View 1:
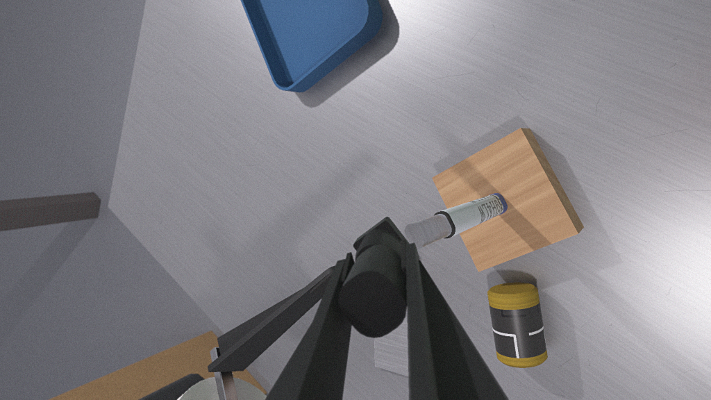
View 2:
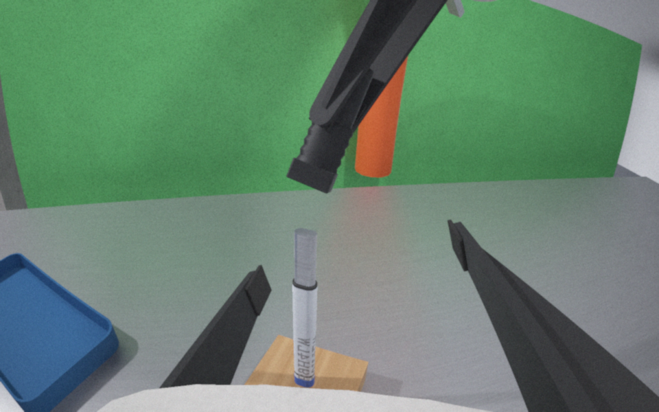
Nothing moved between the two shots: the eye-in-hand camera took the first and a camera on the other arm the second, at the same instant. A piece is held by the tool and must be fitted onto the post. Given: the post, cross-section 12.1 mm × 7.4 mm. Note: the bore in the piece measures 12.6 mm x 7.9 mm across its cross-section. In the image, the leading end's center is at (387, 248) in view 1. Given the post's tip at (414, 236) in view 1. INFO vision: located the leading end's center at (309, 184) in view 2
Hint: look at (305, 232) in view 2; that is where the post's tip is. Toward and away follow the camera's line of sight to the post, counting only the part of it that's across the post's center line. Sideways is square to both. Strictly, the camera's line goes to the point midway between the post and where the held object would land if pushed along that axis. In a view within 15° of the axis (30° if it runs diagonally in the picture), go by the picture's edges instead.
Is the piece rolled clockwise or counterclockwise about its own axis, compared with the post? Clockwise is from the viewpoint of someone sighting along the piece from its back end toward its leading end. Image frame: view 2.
Counterclockwise

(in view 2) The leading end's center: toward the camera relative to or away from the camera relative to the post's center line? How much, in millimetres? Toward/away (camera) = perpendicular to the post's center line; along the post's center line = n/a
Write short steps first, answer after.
View 2: leading end at (309, 184), post at (305, 232)
View 1: leading end at (387, 248), post at (414, 236)
Let g be the gap along the axis, d the offset away from view 2's camera, and s the offset to the right in view 2
s ≈ 1.2 mm
In view 2 it looks 23.1 mm out along the axis: 0.86 g + 0.51 d = 23.1
In view 1 it looks 11.5 mm out along the axis: 0.49 g - 0.78 d - 0.39 s = 11.5
Solving: g = 26.2 mm, d = 1.1 mm
So: Away, 1.1 mm

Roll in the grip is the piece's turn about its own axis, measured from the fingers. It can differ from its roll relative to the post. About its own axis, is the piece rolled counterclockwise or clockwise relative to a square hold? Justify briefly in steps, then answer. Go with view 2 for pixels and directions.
Across its leading end, its midline runs from (289, 176) to (329, 193)
Square in the fingers, that would run from (292, 177) to (326, 192)
So it's rolled about 23° counterclockwise
So: Counterclockwise

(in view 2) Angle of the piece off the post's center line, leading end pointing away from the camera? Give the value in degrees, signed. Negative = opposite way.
-18

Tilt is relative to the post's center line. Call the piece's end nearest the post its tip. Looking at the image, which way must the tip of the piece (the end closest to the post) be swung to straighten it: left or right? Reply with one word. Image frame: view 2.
right

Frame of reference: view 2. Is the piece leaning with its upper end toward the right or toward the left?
Its upper end is leaning toward the right.

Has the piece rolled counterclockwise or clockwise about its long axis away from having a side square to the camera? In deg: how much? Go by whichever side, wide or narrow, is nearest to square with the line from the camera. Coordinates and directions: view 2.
Clockwise, 9 degrees
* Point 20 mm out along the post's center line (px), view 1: (391, 245)
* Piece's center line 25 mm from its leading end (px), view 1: (382, 265)
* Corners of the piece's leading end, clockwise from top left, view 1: (355, 239), (387, 215), (420, 257), (387, 281)
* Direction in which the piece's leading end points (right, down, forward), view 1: [0.15, -0.13, 0.98]
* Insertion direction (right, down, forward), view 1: [0.58, -0.11, 0.81]
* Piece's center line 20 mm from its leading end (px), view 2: (324, 146)
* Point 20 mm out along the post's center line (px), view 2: (306, 197)
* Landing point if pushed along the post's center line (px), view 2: (308, 231)
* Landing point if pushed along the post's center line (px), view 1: (417, 236)

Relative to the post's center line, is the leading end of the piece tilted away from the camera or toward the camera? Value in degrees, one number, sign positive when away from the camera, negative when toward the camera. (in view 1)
24
